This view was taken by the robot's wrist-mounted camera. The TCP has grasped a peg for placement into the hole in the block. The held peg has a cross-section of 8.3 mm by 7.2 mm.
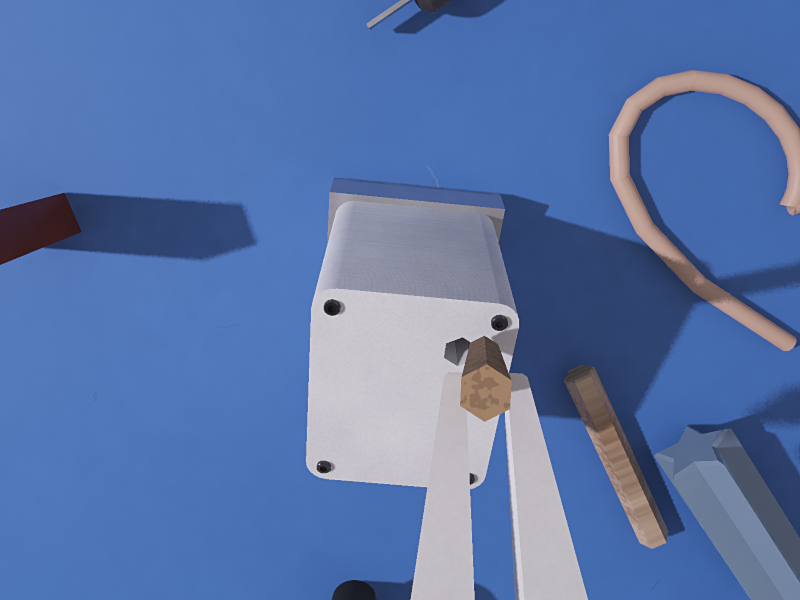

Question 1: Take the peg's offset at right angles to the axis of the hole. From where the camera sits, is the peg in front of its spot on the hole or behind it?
in front
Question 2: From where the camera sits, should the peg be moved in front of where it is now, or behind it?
behind
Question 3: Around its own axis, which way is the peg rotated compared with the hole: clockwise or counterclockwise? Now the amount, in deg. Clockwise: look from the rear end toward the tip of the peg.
Counterclockwise, 5 degrees
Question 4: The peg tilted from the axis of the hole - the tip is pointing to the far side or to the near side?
Far side
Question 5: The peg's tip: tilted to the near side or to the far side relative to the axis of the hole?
Far side
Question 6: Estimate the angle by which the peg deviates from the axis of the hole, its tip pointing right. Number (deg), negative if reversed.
1
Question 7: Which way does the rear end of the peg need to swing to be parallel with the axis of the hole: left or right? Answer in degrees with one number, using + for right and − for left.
1
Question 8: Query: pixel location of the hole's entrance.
(460, 351)
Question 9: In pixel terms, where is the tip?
(483, 351)
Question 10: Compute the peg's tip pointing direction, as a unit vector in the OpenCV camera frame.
[0.12, 0.00, 0.99]
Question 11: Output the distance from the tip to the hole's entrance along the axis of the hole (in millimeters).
7 mm
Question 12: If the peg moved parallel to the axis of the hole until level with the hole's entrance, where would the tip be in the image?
(481, 337)
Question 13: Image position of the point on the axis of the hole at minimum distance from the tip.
(461, 366)
